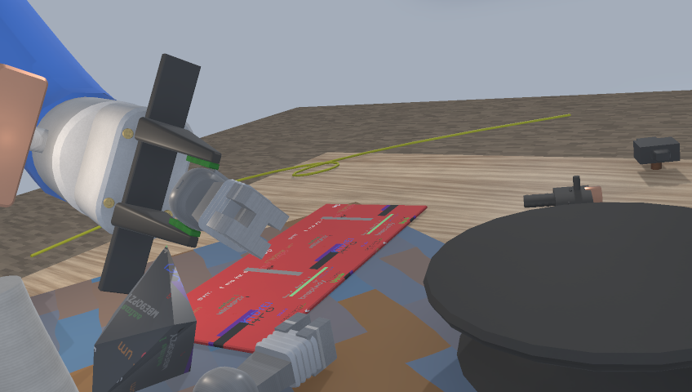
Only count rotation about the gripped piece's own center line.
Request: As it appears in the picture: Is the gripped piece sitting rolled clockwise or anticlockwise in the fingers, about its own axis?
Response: clockwise

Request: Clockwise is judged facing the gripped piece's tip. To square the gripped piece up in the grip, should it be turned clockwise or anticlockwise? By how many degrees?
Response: anticlockwise, 20°

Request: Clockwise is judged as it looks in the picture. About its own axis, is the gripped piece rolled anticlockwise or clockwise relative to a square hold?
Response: clockwise
